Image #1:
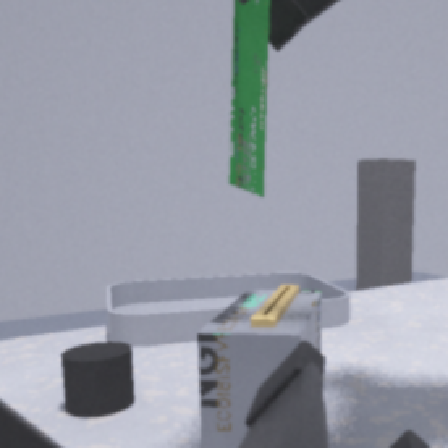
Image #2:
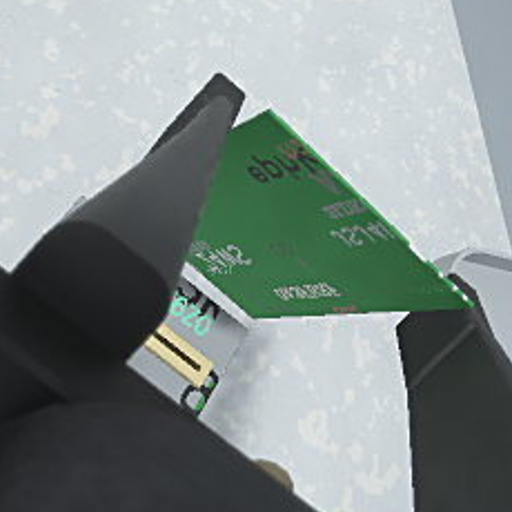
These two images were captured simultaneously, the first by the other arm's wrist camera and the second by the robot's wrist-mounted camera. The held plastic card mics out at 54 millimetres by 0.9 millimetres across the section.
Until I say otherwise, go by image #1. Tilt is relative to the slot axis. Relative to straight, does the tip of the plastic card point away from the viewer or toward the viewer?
toward
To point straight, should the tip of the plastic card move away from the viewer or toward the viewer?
away
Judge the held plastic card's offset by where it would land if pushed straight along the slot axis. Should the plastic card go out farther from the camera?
Yes
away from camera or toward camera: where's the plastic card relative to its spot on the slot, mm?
toward camera, 3 mm
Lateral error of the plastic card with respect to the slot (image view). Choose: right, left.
Left
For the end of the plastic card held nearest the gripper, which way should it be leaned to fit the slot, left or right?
left
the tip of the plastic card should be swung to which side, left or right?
right
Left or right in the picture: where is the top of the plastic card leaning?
Right
